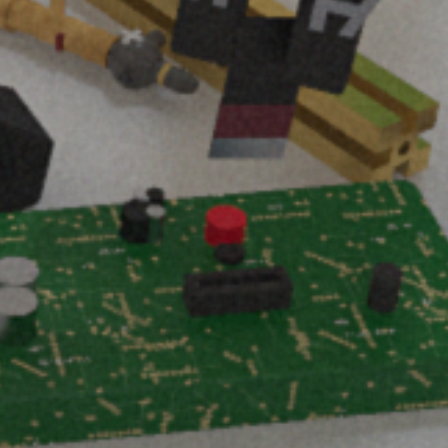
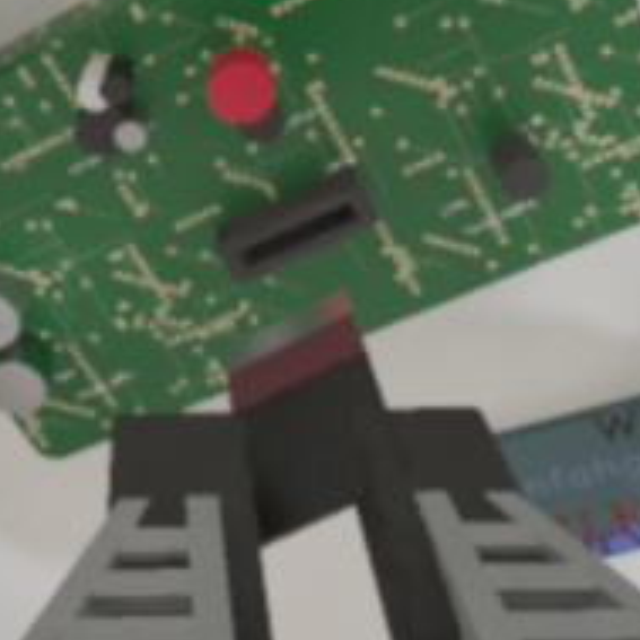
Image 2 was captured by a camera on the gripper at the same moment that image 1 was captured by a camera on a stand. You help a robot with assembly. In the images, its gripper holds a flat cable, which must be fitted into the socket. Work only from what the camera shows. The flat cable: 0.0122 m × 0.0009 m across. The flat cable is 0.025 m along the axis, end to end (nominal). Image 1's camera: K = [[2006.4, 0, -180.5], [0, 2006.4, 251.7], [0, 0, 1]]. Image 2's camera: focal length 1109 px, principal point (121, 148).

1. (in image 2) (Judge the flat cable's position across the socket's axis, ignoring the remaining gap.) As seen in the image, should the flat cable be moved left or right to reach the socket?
Right

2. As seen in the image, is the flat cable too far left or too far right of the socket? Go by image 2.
Too far left

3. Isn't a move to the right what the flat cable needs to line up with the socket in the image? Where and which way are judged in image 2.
Yes

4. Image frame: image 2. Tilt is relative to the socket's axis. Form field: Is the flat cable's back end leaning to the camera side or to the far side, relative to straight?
The back end leans 4° to the camera side.

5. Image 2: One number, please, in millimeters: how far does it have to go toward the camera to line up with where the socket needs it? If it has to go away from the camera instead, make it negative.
-3.7 mm

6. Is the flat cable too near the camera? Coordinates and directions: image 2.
Yes

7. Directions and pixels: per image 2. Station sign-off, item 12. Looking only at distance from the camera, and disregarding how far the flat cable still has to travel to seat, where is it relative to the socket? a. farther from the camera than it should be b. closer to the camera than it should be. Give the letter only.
b

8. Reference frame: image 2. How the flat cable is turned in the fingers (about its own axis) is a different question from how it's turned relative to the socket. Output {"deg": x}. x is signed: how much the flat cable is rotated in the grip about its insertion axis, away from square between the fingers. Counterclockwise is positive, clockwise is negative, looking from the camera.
{"deg": 29}

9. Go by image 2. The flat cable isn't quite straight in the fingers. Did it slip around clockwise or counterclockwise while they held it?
It slipped around counterclockwise, 29 degrees.

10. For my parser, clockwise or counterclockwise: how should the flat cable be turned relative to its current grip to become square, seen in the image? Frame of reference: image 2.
clockwise

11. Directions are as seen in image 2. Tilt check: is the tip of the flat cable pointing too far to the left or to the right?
left
